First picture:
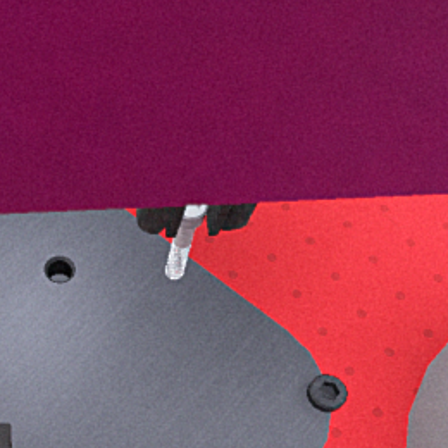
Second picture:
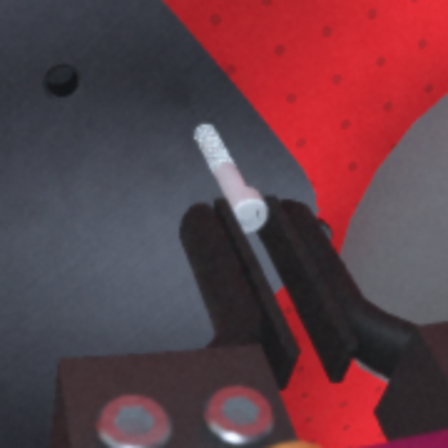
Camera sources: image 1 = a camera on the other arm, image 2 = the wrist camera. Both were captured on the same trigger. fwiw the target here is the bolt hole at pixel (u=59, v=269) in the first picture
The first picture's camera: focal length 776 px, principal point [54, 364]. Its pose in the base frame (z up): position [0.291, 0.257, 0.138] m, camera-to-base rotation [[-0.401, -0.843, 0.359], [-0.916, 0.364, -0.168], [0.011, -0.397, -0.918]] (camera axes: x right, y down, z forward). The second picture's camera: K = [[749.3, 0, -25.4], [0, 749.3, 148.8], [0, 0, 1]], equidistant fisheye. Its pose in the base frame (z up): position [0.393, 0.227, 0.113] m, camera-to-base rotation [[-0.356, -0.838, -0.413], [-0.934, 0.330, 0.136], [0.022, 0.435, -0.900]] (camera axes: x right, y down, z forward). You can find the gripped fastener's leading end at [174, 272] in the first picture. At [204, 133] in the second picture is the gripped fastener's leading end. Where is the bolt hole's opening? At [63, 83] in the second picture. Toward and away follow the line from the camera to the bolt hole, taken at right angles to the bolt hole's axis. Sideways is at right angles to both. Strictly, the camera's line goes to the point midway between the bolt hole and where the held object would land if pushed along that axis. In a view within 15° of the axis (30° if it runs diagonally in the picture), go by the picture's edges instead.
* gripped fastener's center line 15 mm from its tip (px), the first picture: [186, 225]
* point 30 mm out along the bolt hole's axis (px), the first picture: [63, 162]
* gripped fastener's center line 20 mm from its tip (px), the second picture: [247, 213]
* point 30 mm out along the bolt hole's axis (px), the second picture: [101, 189]
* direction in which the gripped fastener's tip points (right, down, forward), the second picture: [0.02, -0.47, 0.88]
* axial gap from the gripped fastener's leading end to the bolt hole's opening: 6.0 mm
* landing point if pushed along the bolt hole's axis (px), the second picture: [192, 115]
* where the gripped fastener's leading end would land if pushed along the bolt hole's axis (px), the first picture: [169, 289]

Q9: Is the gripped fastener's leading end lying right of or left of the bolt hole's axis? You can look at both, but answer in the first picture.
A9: right

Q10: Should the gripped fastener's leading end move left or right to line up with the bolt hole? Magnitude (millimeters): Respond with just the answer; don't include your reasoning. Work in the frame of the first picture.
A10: left, 19.6 mm

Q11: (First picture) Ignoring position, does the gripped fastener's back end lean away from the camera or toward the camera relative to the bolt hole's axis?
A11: toward

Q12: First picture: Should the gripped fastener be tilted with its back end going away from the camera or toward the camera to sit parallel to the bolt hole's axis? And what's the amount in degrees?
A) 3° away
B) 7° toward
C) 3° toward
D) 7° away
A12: A

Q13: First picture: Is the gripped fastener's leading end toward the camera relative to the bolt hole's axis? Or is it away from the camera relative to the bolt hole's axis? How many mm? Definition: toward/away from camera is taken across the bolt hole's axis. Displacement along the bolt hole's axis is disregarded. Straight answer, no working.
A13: toward, 0.6 mm

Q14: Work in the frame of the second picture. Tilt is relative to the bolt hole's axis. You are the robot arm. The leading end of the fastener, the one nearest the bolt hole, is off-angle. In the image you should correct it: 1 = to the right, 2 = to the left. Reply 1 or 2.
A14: 2
